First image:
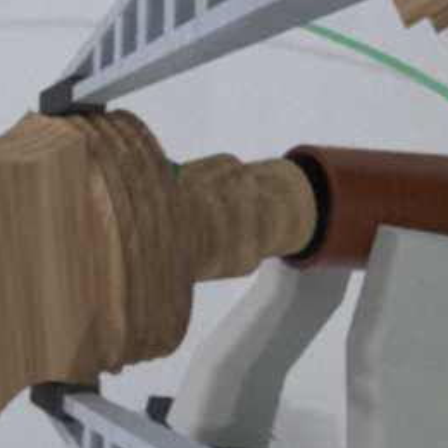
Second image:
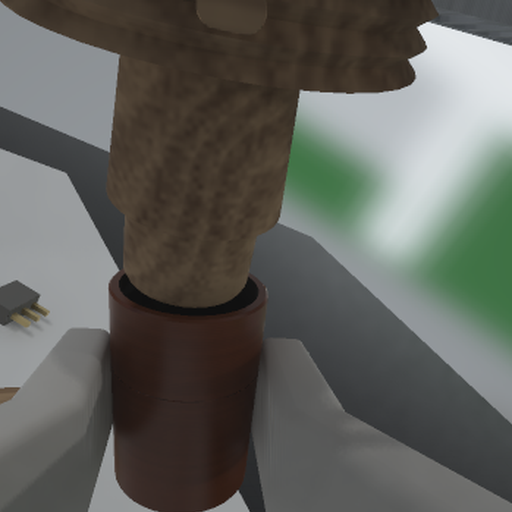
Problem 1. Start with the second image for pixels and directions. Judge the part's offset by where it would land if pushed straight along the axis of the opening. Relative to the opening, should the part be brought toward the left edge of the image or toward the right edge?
It should be brought toward the right edge.
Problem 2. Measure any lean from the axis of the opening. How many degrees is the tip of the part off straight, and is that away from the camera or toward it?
11°, away from the camera
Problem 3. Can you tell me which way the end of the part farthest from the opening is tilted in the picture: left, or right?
Right
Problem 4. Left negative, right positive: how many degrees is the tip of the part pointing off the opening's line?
-4°
